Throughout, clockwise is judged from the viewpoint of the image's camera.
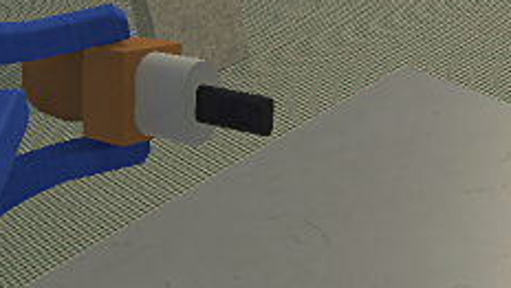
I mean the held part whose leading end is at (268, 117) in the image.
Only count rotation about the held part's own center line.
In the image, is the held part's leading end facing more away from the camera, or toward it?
toward
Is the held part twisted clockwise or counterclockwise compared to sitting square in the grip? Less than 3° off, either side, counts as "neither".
clockwise
